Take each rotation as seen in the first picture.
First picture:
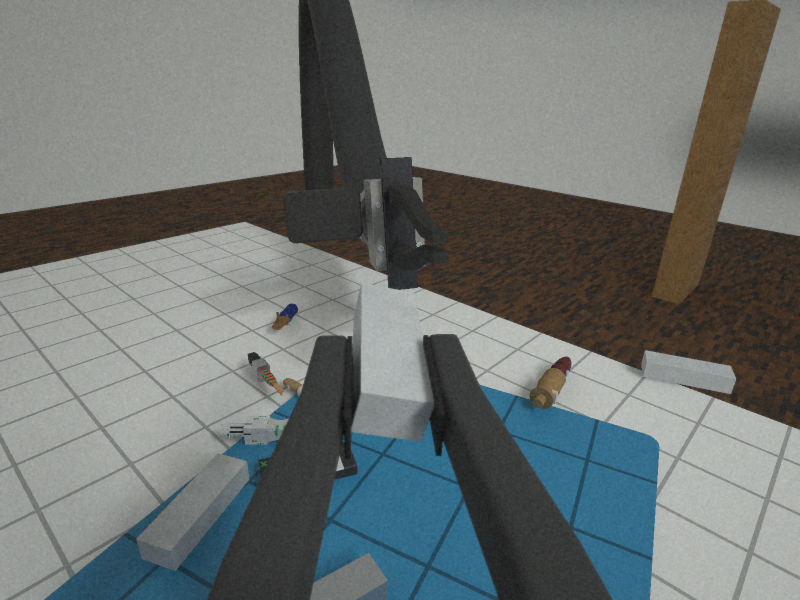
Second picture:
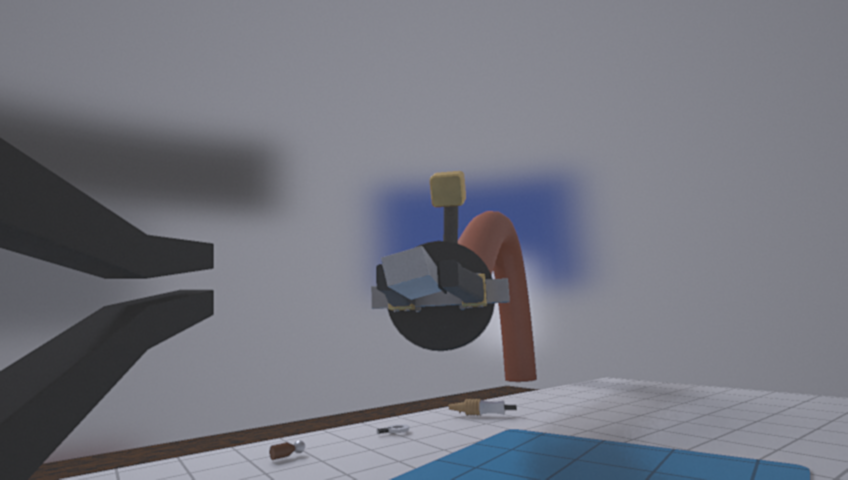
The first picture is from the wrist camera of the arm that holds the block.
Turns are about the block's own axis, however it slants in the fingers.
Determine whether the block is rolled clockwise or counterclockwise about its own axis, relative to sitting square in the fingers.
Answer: Clockwise

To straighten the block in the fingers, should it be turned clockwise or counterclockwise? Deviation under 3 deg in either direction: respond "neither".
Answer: Counterclockwise
